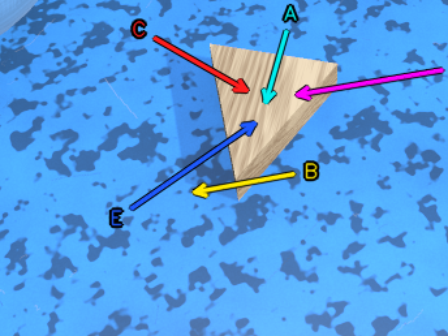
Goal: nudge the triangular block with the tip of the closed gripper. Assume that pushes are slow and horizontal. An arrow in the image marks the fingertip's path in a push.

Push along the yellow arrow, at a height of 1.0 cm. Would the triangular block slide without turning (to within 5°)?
No
